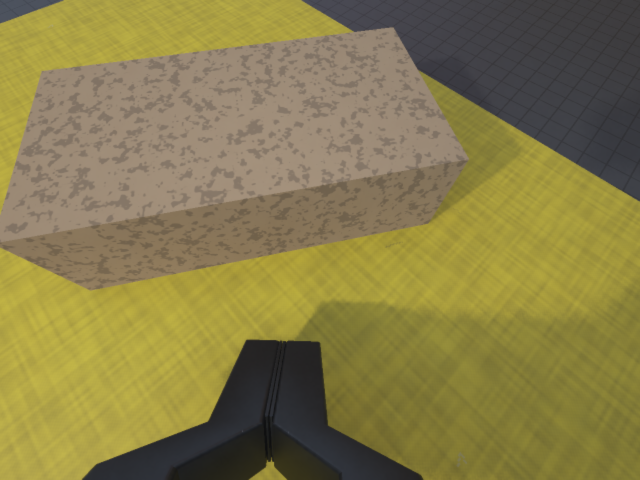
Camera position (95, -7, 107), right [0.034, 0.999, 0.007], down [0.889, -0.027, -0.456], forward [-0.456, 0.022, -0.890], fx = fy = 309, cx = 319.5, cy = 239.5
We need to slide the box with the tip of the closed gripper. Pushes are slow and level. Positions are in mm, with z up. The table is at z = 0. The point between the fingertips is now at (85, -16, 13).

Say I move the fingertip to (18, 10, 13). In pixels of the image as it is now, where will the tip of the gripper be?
(355, 171)

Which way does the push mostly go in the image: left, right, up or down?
up

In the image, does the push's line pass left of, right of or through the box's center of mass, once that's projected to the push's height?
Right of it

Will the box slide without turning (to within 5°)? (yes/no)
no
